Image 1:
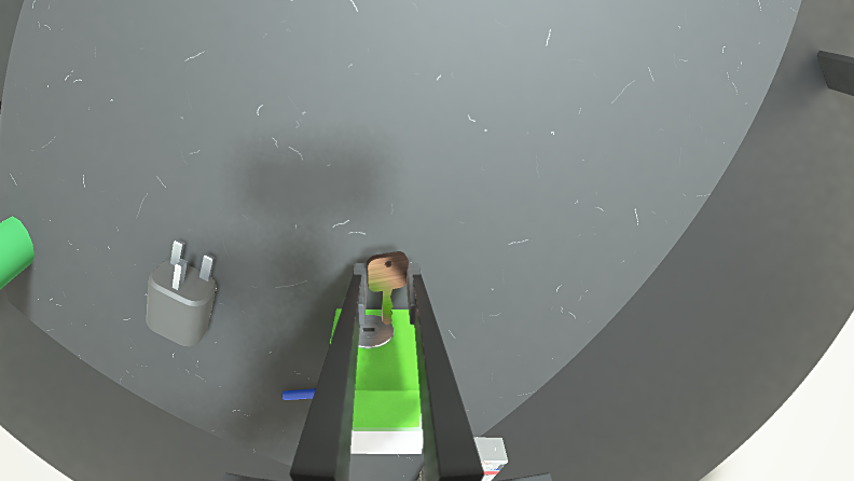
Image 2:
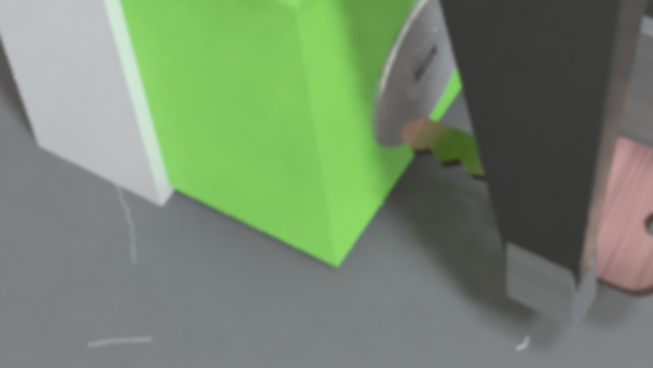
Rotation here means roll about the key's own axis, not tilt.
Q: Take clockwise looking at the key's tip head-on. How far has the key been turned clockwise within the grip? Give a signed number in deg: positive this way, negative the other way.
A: 15
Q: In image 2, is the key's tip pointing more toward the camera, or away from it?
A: Away
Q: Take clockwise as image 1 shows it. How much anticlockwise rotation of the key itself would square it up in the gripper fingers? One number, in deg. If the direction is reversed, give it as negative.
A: -15
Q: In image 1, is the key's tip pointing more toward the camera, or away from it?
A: Away
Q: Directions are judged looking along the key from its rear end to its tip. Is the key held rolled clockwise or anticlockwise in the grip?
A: Anticlockwise
